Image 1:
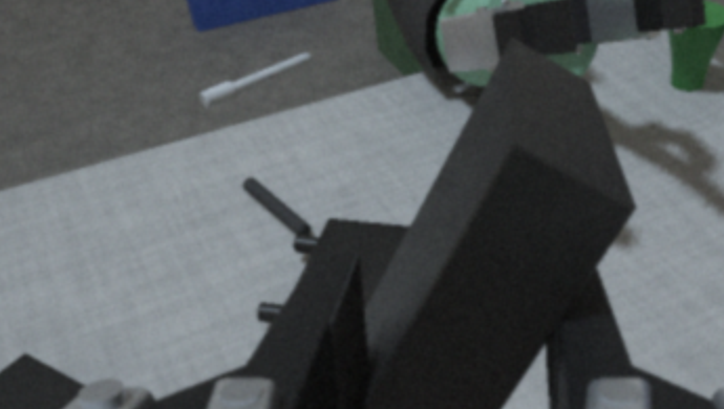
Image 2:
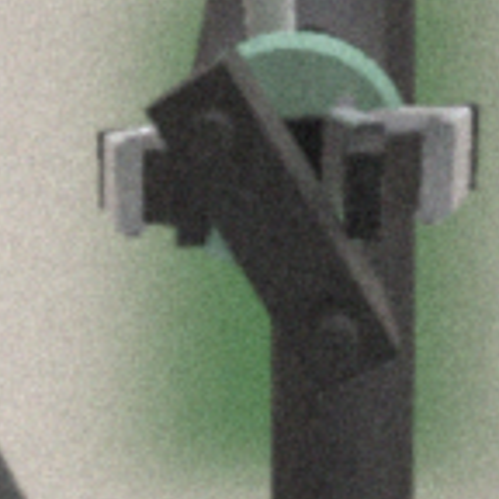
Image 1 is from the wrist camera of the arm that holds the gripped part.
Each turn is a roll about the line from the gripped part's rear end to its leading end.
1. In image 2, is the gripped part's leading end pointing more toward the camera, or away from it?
toward
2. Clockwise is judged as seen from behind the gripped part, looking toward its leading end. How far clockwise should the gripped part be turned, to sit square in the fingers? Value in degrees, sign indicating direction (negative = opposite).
-29
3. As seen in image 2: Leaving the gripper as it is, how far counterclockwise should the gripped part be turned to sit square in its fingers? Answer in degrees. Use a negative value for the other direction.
-29
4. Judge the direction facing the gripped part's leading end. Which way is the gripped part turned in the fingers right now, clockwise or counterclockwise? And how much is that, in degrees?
counterclockwise, 29°
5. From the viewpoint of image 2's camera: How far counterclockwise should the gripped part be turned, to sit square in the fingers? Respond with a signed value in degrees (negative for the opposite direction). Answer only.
-29
